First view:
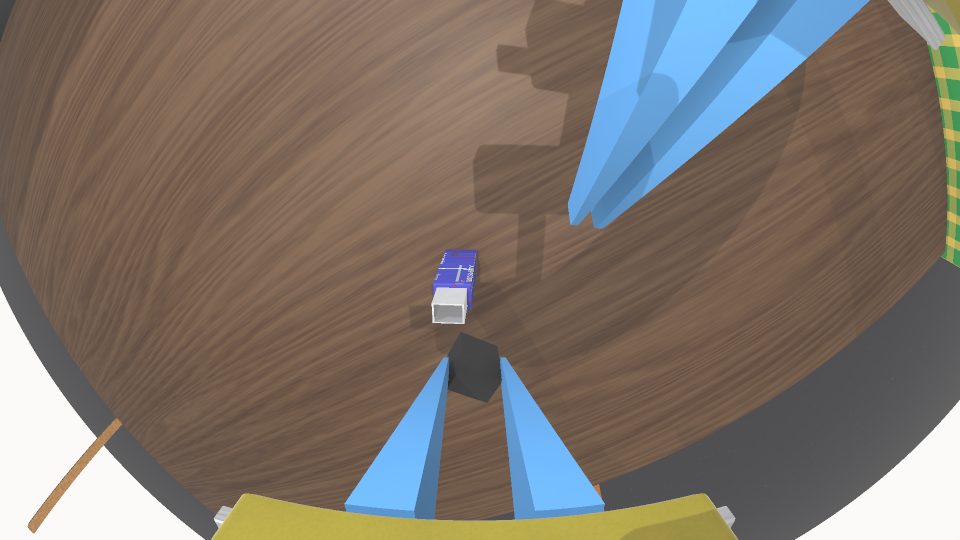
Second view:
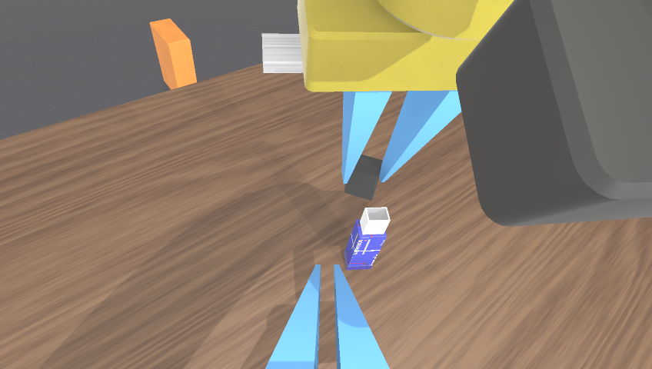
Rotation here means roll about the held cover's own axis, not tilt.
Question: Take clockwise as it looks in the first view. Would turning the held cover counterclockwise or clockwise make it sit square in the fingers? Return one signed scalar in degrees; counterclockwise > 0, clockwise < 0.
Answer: 27
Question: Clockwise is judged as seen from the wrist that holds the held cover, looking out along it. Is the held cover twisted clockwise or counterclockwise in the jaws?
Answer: Clockwise
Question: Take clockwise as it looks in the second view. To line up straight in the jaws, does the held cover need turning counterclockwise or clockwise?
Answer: Counterclockwise
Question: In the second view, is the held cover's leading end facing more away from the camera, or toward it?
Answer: Away
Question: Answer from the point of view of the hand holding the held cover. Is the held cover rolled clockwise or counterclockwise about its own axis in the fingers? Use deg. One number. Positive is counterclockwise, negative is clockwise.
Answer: -27
